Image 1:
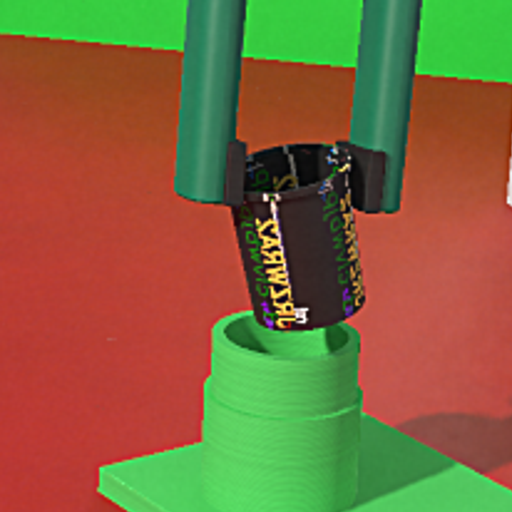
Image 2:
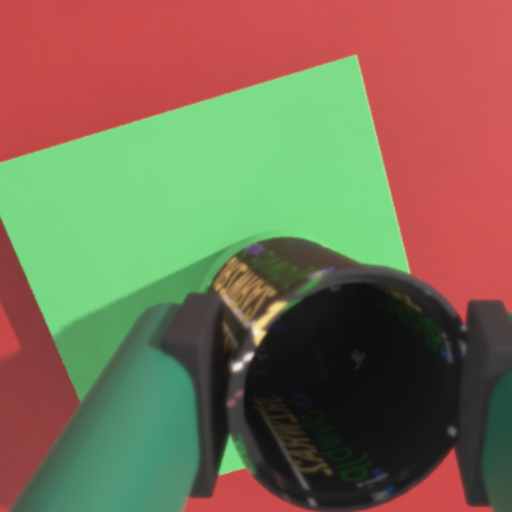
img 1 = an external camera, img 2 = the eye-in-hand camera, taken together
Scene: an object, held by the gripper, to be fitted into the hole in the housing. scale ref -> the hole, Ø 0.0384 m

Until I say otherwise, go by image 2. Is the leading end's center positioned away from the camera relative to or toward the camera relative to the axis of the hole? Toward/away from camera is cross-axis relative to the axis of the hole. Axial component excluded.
Toward
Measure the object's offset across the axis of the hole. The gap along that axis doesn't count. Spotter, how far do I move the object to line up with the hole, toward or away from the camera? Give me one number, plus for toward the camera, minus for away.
-17 mm
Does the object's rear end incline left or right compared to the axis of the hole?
Right
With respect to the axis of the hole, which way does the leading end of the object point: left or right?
Left
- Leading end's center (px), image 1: (309, 306)
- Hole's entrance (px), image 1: (286, 334)
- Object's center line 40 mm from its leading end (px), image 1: (286, 179)
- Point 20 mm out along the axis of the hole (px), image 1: (290, 271)
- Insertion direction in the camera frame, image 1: [-0.07, 0.88, 0.47]
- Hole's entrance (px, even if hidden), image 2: (284, 375)
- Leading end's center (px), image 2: (284, 320)
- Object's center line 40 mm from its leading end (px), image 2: (350, 388)
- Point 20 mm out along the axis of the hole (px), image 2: (286, 408)
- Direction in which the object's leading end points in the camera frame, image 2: [-0.30, -0.32, 0.90]
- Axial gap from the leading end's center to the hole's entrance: 15 mm
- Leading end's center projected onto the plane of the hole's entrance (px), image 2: (283, 303)
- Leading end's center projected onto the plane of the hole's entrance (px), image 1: (306, 353)
